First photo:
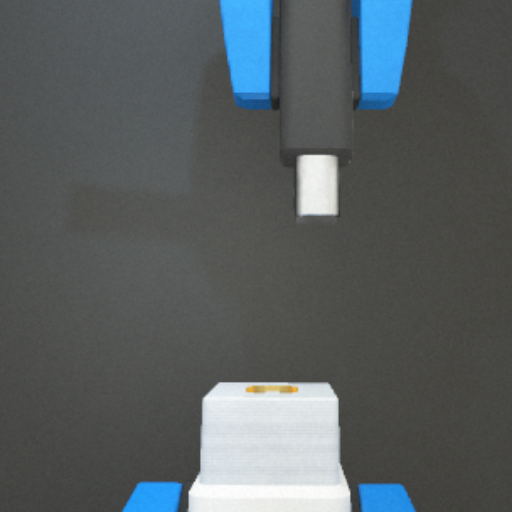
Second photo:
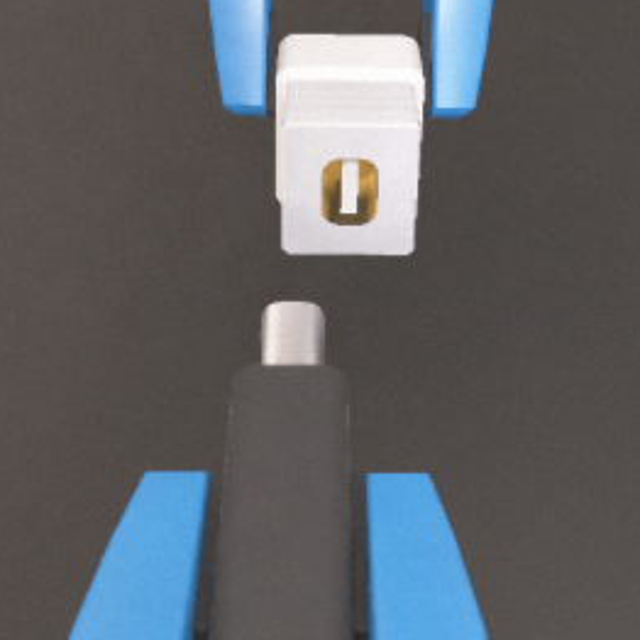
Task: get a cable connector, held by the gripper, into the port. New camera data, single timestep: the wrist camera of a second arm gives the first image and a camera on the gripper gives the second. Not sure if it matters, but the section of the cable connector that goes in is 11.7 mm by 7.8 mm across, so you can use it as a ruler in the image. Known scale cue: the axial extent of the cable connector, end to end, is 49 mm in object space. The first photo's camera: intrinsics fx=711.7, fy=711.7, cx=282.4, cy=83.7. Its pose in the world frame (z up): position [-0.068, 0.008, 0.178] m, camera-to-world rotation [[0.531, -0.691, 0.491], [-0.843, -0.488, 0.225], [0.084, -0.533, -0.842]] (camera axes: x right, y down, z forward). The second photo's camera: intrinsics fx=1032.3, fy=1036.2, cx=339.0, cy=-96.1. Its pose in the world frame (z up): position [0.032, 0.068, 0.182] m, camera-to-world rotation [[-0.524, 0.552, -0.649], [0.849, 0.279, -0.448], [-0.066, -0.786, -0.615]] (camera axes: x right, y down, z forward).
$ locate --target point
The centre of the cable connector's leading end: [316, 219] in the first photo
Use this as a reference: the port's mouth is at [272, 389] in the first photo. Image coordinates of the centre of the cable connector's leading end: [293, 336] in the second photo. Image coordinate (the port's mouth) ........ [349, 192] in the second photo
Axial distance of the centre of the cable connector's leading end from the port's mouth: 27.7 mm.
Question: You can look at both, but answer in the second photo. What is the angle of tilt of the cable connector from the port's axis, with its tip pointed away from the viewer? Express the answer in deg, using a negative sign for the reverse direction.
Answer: 0.0
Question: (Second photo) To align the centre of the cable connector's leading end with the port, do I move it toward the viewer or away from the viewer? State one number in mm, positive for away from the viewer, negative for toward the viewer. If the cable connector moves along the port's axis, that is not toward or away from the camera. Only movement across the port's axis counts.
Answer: 0
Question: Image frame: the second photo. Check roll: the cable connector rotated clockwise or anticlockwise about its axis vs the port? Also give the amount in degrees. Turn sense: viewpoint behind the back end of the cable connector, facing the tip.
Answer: 0.0 deg
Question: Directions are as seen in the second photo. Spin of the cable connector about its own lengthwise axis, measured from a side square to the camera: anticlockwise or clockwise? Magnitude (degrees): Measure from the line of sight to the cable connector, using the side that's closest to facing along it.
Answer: 1.3 deg anticlockwise
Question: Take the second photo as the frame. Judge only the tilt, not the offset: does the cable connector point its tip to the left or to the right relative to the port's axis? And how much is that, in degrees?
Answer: 0.2 deg left
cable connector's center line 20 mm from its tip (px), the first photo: [315, 110]
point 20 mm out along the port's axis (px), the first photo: [273, 264]
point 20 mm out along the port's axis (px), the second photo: [352, 291]
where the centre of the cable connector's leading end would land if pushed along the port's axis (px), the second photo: [299, 191]
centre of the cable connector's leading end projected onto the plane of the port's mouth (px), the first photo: [318, 389]
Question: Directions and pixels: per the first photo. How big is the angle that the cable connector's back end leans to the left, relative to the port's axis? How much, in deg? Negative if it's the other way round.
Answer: 0.2
